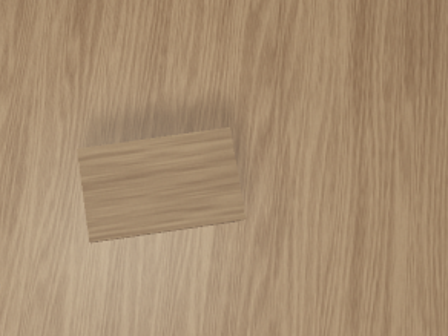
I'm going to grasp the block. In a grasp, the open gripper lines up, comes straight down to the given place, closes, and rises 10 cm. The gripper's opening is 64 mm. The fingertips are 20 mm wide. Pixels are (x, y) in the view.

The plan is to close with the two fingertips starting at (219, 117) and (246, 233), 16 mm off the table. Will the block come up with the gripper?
Yes.
